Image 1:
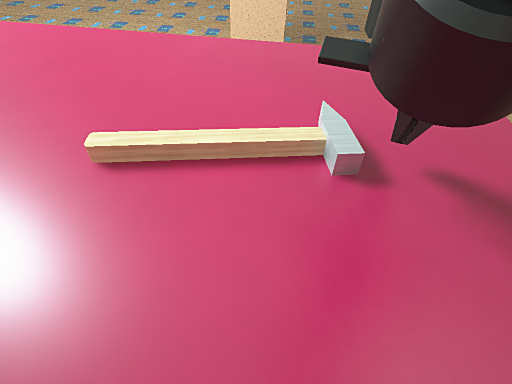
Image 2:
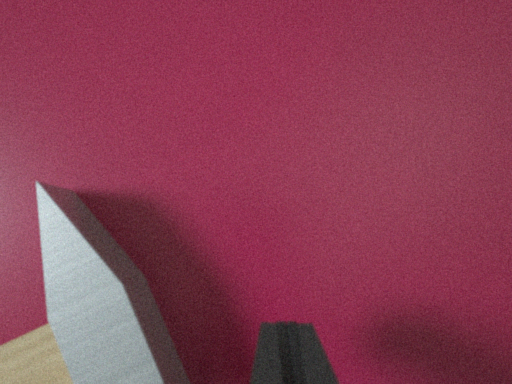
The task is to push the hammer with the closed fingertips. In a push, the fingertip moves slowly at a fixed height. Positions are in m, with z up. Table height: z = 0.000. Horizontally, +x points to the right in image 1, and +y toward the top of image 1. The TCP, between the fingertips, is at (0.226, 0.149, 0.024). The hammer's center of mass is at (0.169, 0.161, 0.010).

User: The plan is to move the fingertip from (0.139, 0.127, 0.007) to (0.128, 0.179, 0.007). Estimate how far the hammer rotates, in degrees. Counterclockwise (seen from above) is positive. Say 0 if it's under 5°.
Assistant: -34
